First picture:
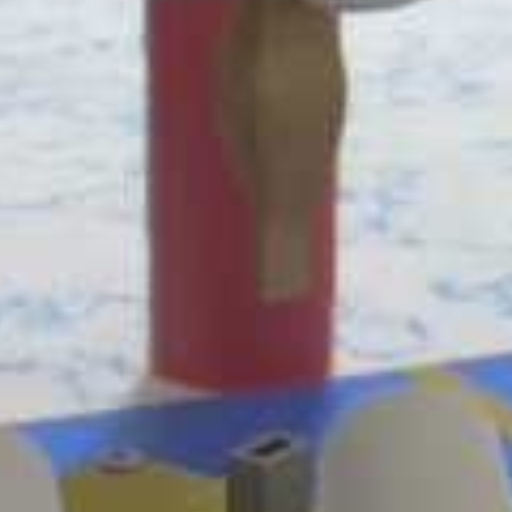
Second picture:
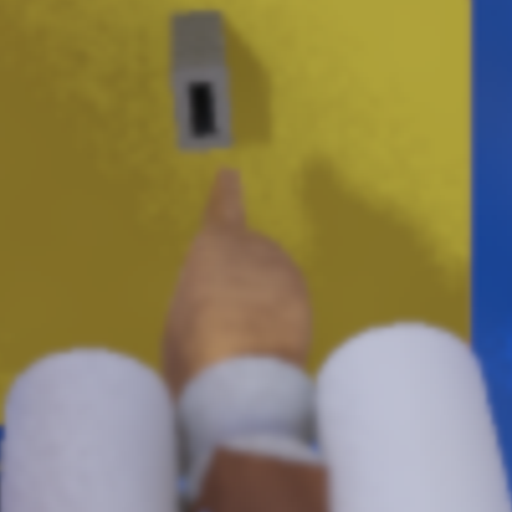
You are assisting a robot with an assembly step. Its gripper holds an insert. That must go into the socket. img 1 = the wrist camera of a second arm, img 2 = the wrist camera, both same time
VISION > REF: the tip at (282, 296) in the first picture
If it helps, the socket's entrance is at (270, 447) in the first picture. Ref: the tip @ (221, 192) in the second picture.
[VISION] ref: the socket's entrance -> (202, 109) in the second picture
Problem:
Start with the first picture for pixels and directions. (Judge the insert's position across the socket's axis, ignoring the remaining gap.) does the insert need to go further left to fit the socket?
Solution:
yes
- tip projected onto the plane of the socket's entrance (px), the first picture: (279, 450)
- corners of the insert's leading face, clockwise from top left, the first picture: (255, 298), (298, 289), (308, 294), (265, 303)
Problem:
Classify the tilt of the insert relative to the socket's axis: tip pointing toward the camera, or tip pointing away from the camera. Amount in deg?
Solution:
away, 3°
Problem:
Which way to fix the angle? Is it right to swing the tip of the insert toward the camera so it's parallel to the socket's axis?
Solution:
yes
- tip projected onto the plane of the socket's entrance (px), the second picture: (215, 109)
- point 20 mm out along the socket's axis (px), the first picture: (272, 283)
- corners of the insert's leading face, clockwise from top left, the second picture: (219, 164), (240, 169), (222, 219), (202, 214)
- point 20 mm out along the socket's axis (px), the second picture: (206, 198)
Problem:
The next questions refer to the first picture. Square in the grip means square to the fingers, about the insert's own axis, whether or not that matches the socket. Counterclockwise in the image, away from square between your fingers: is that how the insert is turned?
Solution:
No
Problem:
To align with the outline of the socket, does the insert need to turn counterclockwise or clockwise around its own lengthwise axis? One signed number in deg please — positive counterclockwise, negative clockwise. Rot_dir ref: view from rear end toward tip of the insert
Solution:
20
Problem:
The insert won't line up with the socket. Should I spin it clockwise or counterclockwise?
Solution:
Spin it 20° counterclockwise.
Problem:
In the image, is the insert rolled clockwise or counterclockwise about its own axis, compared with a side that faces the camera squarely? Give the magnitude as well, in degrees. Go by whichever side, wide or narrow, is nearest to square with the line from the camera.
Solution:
Unclear from this view: somewhere between 24° counterclockwise and 63° counterclockwise. I'd look again from closer, or from another side.
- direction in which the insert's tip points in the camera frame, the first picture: [0.01, 0.95, 0.30]
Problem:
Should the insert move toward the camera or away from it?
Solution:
away
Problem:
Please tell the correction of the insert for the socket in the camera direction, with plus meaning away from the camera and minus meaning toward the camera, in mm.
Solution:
+0.9 mm
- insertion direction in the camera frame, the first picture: [-0.01, 0.97, 0.26]
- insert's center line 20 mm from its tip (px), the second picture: (232, 309)
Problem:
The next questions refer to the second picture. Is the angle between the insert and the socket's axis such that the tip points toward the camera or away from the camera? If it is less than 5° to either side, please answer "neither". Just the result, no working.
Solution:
neither
